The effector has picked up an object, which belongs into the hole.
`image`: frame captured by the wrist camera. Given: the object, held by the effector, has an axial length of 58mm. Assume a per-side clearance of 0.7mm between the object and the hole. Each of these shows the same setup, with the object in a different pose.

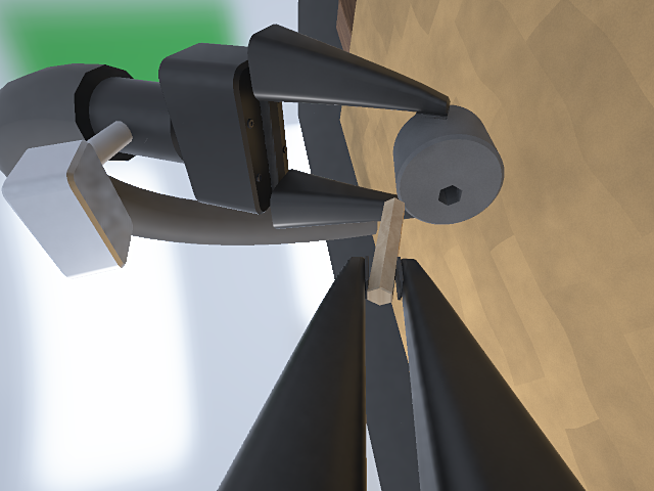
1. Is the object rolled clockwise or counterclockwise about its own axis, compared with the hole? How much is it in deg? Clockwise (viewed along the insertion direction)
counterclockwise, 4 degrees
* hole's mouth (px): x=450, y=195
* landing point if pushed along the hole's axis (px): x=393, y=194

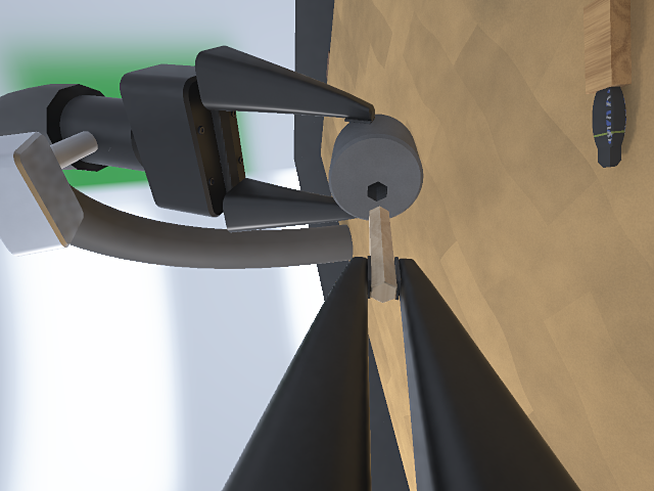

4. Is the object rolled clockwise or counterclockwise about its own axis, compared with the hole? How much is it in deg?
0 degrees

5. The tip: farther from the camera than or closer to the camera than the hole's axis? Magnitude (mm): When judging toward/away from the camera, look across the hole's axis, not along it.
0.0 mm
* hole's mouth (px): x=377, y=191
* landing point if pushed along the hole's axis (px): x=377, y=191

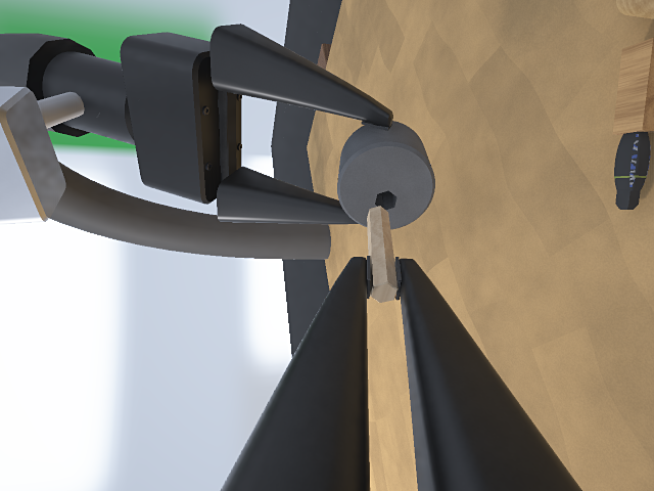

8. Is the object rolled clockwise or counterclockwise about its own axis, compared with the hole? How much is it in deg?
clockwise, 2 degrees

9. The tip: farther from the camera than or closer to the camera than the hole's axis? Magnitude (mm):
closer, 2.4 mm
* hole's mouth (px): x=386, y=200
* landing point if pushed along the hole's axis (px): x=376, y=197

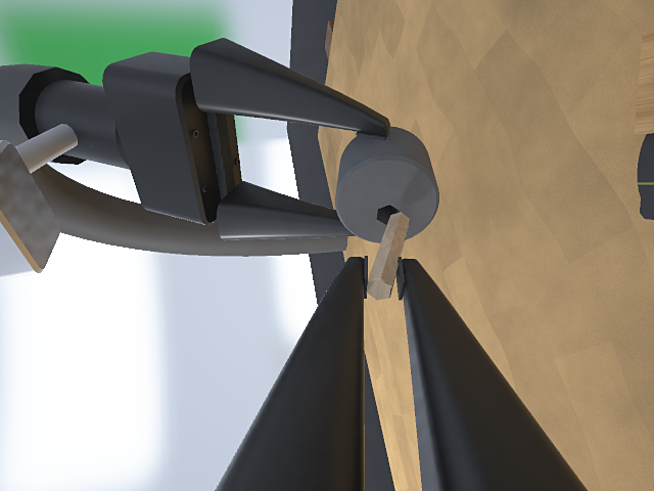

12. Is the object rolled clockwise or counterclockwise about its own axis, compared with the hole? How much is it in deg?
clockwise, 1 degree

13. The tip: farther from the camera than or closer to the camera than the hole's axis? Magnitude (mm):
farther, 1.4 mm
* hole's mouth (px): x=387, y=215
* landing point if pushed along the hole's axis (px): x=398, y=216

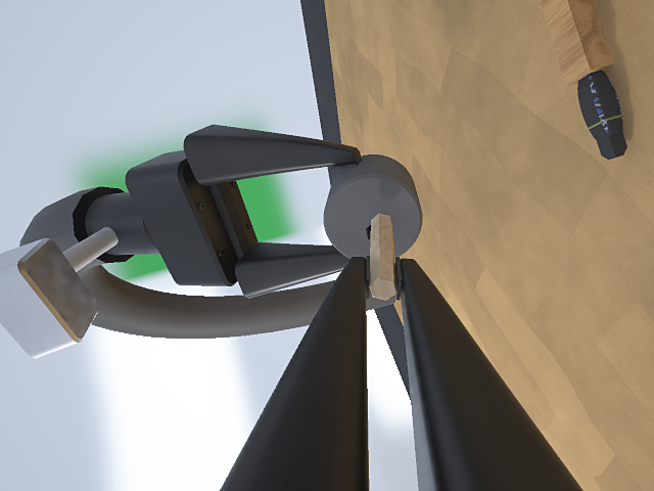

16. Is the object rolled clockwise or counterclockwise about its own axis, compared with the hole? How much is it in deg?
counterclockwise, 4 degrees

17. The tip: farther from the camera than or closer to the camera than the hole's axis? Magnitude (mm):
closer, 8.5 mm
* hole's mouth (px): x=376, y=232
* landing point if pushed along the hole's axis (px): x=381, y=217

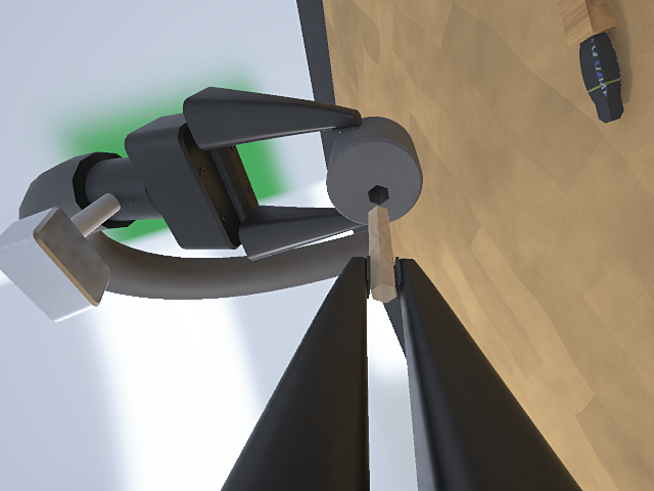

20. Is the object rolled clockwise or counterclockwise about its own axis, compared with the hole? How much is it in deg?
0 degrees
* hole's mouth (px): x=378, y=195
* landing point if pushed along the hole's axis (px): x=377, y=195

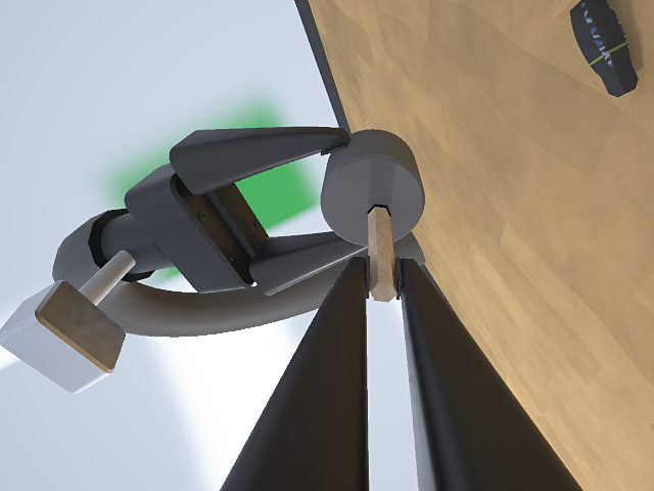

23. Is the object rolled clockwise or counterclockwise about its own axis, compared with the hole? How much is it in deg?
0 degrees
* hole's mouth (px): x=379, y=214
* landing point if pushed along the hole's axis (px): x=378, y=214

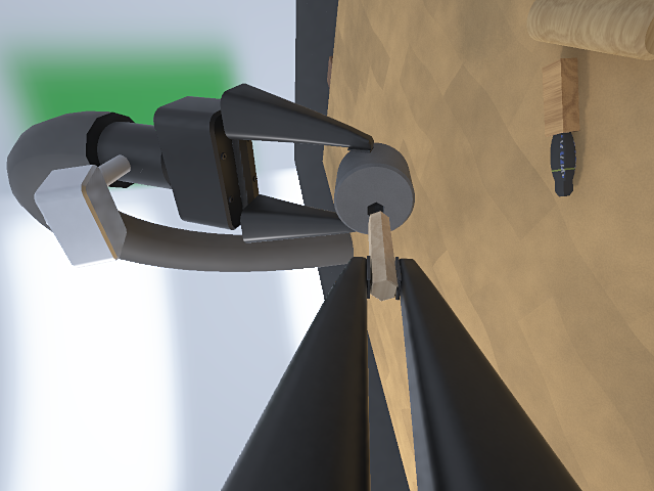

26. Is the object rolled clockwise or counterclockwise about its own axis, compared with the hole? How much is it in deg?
clockwise, 7 degrees

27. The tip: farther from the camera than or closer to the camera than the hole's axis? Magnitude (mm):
closer, 23.6 mm
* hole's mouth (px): x=375, y=210
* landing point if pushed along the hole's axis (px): x=375, y=177
